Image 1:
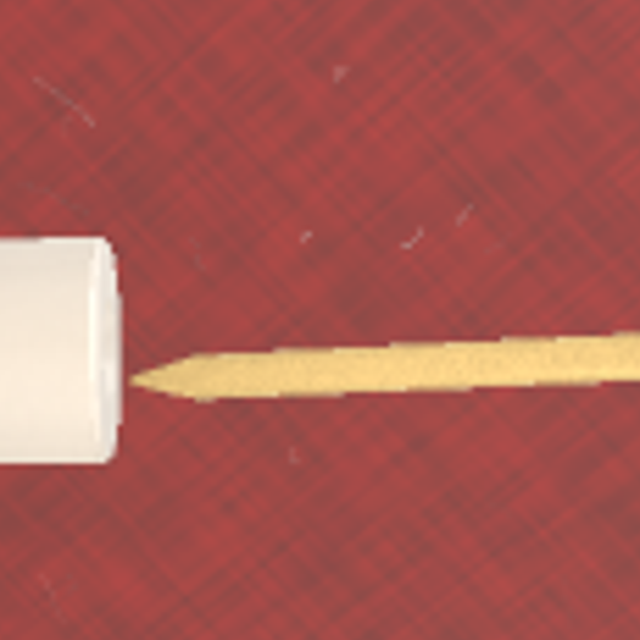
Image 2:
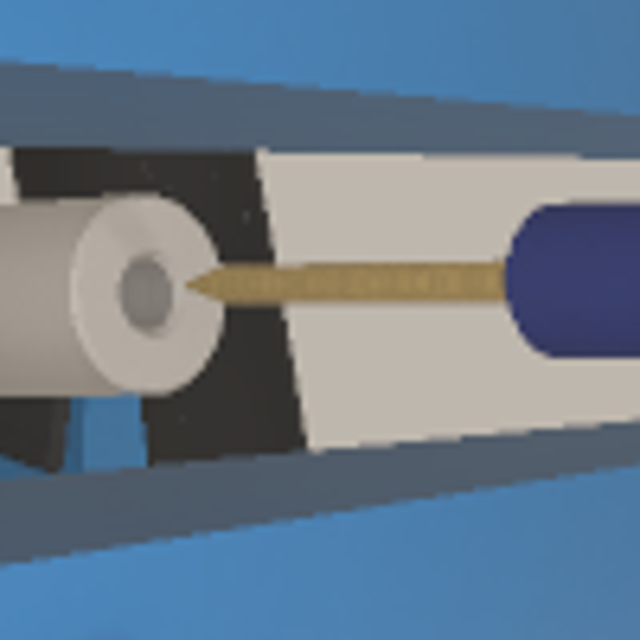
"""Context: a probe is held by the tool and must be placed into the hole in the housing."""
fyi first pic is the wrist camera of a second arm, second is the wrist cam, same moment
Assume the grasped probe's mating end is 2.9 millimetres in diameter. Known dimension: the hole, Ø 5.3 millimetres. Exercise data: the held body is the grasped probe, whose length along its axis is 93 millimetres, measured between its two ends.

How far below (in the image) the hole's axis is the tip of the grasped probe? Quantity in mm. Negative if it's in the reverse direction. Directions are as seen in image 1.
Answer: 2

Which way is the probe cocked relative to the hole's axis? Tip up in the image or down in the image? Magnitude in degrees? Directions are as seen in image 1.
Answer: Down, 1.3°

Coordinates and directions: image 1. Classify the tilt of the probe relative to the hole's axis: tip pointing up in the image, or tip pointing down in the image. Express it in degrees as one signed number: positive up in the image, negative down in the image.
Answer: -1.3
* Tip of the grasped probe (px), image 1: (130, 380)
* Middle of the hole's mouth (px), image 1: (109, 349)
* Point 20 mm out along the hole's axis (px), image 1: (430, 340)
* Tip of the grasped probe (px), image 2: (186, 285)
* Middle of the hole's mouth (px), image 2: (153, 294)
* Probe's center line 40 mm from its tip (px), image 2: (600, 280)
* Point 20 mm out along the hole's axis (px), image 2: (351, 286)
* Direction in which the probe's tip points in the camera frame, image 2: [-0.84, -0.03, 0.54]
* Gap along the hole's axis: 1 mm
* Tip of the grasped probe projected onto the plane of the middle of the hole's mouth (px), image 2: (174, 285)
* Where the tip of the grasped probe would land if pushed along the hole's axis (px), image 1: (110, 381)
